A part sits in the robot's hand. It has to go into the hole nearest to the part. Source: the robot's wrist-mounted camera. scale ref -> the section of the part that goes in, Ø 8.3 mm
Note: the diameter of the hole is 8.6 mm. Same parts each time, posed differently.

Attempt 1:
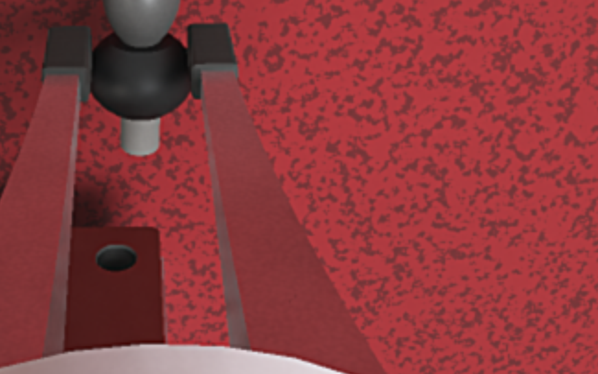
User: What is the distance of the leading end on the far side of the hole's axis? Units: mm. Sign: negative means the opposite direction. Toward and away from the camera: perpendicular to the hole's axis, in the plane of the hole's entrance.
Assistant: 4
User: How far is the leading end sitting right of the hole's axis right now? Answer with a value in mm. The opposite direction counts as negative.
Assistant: 6
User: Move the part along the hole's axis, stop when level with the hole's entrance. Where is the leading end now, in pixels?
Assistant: (140, 247)

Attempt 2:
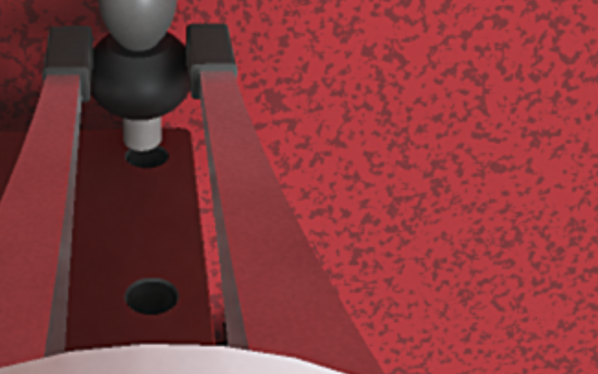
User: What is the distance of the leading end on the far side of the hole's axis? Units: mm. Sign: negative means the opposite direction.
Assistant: 4
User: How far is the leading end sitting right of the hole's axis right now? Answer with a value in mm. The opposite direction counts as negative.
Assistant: -1
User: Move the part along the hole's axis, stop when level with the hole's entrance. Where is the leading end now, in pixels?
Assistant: (142, 146)

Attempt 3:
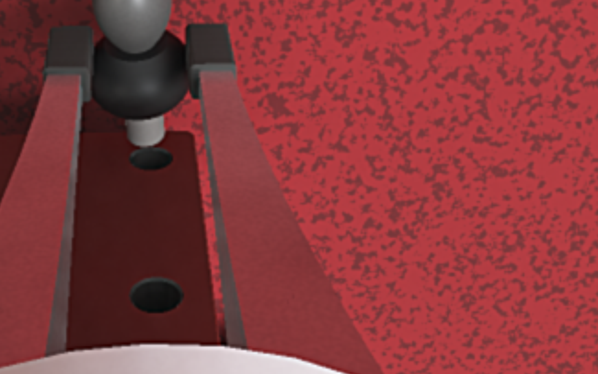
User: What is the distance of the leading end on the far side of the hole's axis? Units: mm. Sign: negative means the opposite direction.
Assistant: 5
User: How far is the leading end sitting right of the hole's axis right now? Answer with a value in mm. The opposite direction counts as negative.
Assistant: -1
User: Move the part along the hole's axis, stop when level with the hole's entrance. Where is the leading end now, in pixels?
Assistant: (146, 146)

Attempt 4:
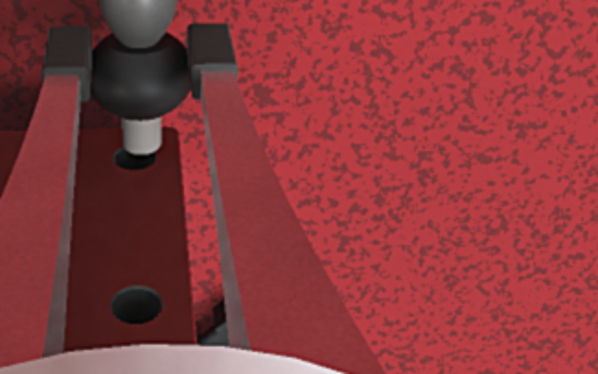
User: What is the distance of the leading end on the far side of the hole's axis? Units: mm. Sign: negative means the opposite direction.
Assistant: 0
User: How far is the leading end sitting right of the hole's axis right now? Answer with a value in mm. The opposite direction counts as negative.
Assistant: 2
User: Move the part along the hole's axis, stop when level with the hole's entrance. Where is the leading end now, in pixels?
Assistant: (142, 157)

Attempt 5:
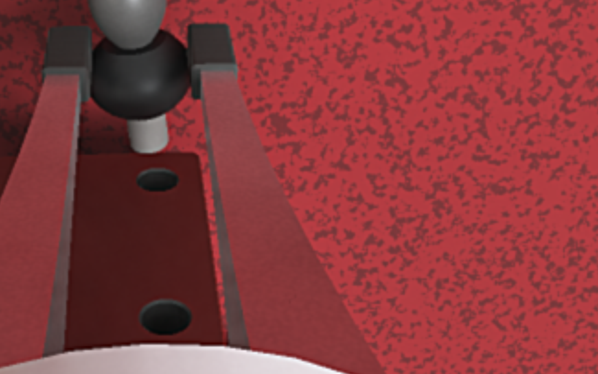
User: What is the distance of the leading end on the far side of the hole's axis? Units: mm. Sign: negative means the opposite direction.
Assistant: 0
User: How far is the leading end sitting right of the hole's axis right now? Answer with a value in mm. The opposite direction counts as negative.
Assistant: -2
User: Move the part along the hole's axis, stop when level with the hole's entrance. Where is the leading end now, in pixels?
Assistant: (150, 179)

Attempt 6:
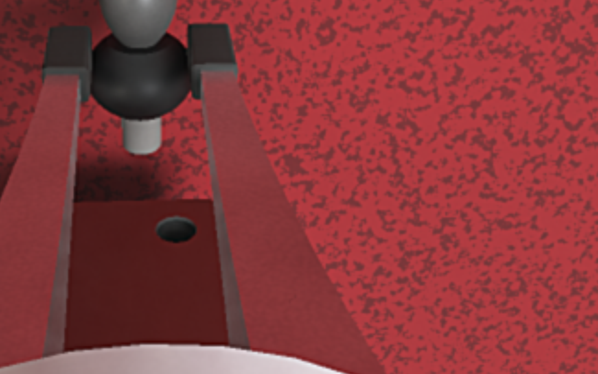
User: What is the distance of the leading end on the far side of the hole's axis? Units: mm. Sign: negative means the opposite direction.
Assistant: 0
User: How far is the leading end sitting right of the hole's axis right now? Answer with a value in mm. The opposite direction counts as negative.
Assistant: -7
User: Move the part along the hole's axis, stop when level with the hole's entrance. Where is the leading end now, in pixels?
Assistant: (143, 230)

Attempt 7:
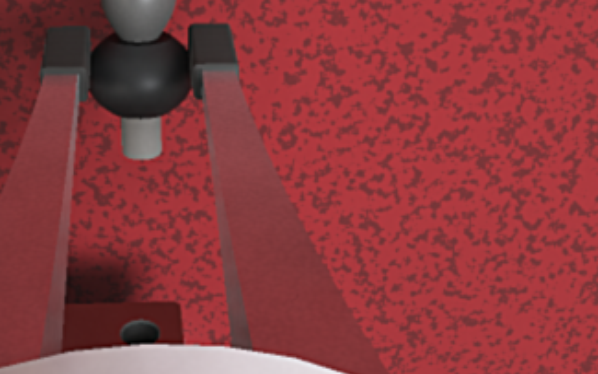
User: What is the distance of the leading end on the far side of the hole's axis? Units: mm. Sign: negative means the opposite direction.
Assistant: -1
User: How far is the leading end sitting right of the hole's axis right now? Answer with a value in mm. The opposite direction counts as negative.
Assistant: 1
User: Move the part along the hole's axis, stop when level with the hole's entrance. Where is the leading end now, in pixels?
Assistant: (146, 335)

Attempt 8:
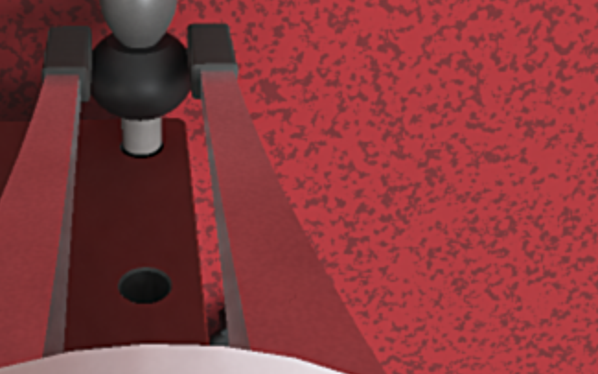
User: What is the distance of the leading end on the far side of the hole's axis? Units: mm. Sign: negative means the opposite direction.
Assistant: 0
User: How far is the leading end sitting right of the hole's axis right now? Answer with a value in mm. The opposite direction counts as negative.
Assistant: 0
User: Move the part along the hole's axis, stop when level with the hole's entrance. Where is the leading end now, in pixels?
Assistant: (141, 146)
